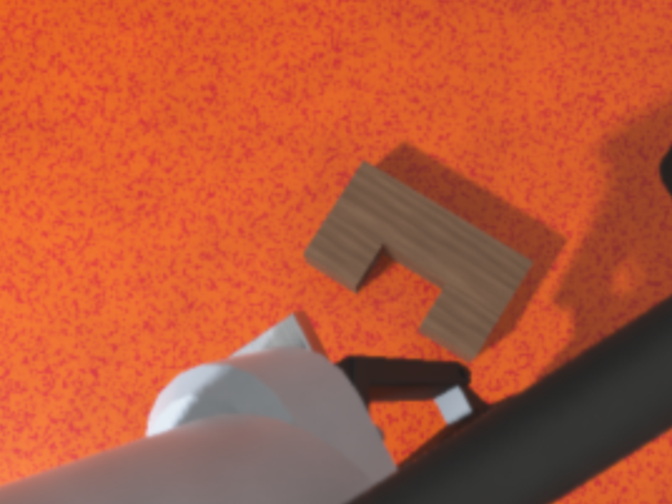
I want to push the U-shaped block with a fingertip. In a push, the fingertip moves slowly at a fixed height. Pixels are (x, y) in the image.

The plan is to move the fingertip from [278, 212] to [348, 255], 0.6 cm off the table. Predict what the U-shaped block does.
It slides, and turns counterclockwise by about 10° (seen from above).
